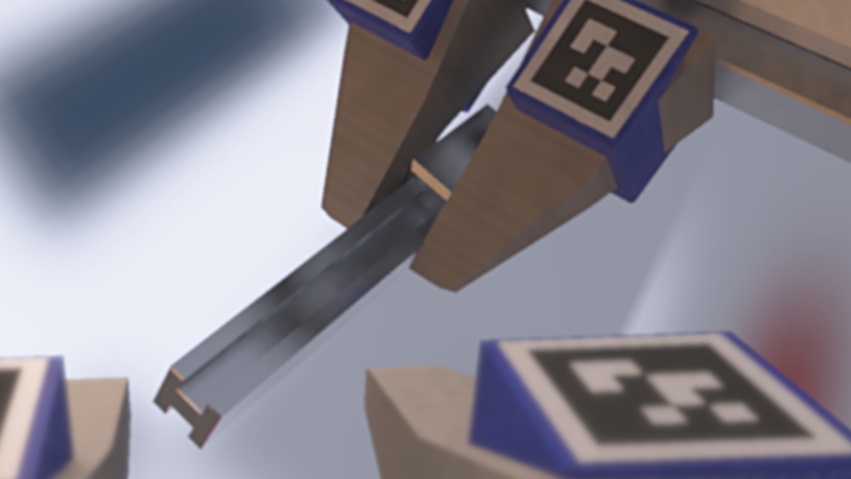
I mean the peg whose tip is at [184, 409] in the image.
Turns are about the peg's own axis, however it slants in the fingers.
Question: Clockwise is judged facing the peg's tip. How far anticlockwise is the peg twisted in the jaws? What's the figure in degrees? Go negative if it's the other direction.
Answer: -14
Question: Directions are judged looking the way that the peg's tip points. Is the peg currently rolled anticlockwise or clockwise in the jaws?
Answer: Anticlockwise
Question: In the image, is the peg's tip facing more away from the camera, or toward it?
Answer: Toward
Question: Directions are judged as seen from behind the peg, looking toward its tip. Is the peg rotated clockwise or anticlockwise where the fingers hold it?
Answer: Anticlockwise
